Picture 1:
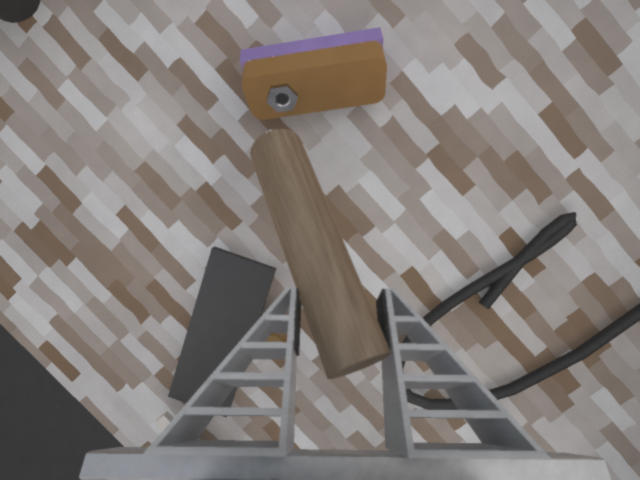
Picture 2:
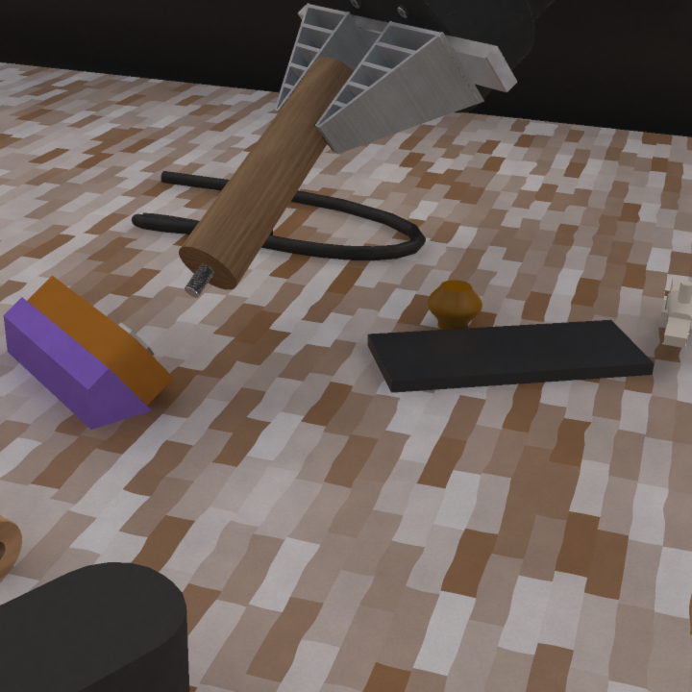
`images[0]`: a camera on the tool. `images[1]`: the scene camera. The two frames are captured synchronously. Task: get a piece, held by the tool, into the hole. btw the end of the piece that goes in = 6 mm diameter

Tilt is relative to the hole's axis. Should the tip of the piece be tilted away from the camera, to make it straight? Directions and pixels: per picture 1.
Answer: No
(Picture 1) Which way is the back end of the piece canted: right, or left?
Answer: It's canted right.
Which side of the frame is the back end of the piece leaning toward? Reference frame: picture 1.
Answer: Right
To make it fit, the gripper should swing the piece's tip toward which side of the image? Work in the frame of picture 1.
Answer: Right
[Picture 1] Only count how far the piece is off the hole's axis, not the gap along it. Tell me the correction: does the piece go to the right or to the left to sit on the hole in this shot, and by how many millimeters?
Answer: To the right, 5 millimeters
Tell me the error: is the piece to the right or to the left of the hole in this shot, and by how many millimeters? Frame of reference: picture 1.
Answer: To the left, 5 millimeters
